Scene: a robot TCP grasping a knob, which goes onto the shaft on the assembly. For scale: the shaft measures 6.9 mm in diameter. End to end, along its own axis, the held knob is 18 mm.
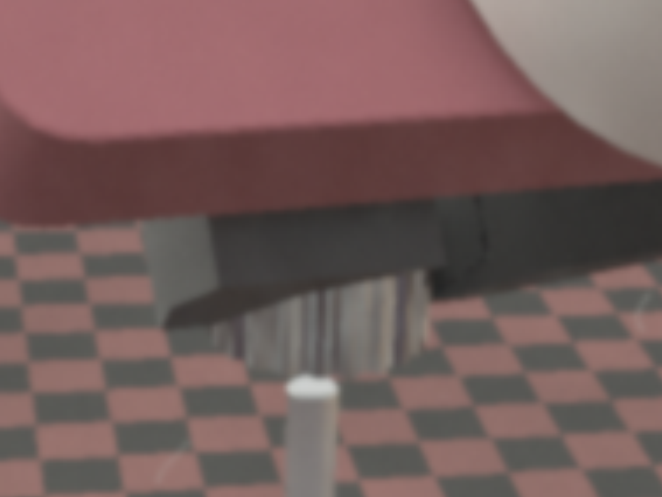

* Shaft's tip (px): (312,385)
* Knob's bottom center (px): (318,333)
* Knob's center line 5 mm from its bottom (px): (319,298)
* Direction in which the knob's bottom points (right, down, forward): [-0.07, 0.86, 0.51]
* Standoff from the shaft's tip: 8 mm
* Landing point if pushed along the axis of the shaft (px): (316,390)
